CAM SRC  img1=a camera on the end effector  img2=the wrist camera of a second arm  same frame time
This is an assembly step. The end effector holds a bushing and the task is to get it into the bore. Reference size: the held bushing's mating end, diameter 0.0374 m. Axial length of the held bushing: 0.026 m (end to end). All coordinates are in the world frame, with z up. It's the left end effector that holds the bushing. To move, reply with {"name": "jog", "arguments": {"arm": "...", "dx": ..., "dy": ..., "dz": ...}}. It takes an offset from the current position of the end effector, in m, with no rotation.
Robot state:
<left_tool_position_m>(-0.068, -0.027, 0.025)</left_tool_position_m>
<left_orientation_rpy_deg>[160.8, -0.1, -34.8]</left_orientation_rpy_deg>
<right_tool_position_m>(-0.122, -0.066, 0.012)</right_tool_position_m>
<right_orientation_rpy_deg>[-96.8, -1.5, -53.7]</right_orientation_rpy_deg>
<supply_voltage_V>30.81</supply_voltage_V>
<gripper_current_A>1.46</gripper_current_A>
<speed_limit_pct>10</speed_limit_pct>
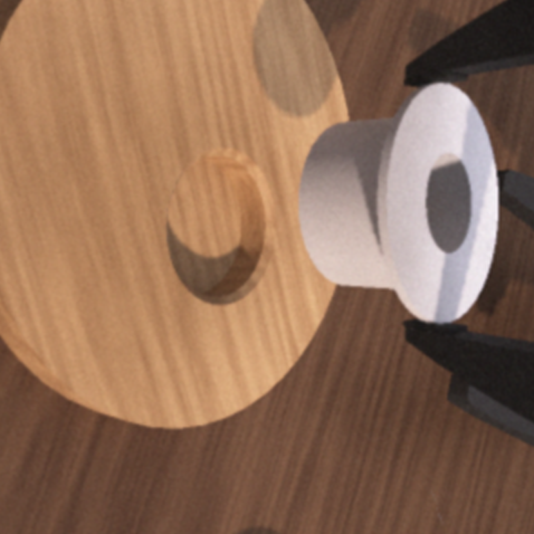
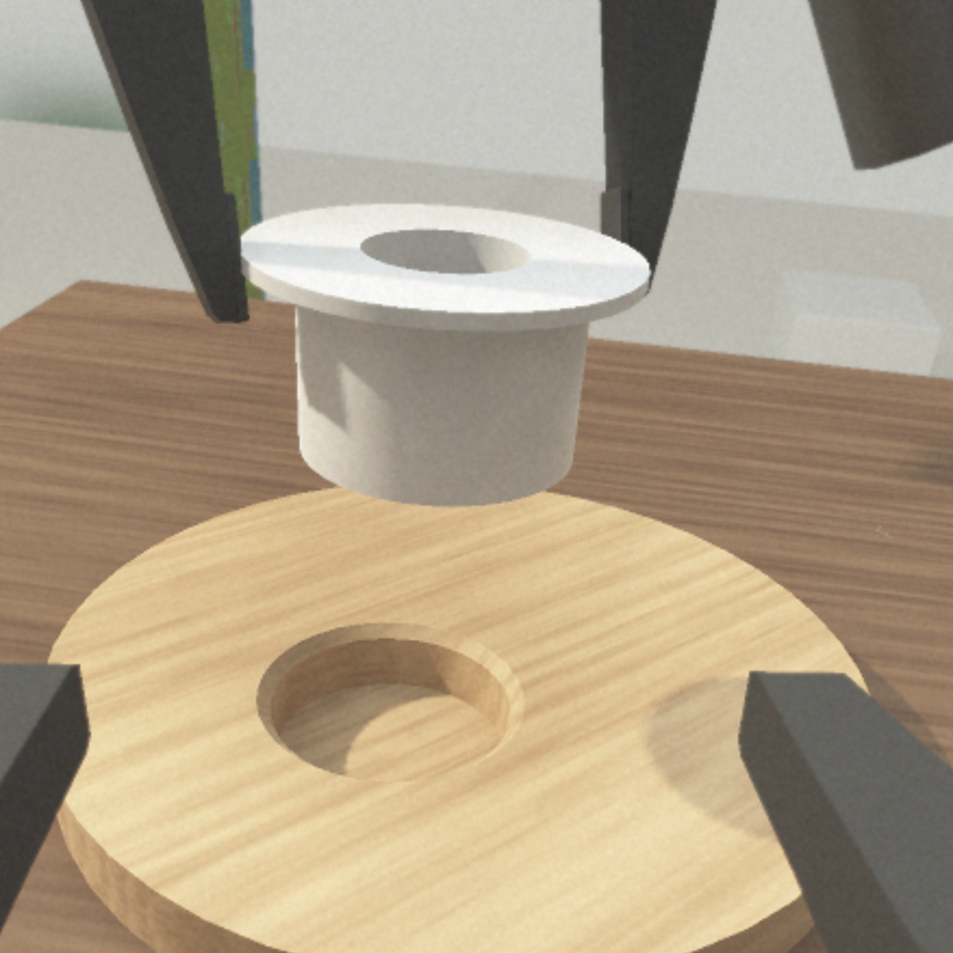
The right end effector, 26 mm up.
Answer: {"name": "jog", "arguments": {"arm": "right", "dx": 0.000, "dy": 0.000, "dz": 0.026}}
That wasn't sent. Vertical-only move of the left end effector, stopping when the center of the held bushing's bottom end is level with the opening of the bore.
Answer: {"name": "jog", "arguments": {"arm": "left", "dx": 0.000, "dy": 0.000, "dz": -0.040}}
